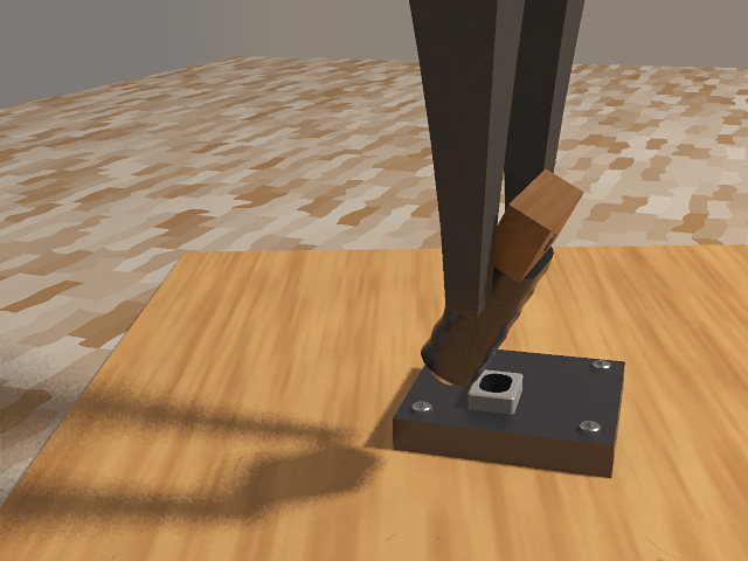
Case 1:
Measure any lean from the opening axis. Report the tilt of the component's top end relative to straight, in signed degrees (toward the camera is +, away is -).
+17°

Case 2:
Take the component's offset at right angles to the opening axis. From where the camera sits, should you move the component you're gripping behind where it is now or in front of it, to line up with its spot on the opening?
Behind

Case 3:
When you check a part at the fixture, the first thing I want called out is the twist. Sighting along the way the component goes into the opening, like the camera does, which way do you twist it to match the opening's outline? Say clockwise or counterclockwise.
counterclockwise

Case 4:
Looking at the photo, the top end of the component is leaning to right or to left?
right

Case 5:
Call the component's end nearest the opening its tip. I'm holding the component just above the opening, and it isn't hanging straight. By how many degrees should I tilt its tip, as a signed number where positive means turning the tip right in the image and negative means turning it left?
24°

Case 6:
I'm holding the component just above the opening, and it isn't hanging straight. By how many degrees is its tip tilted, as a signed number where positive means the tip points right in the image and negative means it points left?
-24°

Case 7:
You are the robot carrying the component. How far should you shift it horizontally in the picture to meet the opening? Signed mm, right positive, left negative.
+11 mm

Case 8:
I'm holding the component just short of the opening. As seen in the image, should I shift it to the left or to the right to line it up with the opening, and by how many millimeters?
To the right, 11 mm
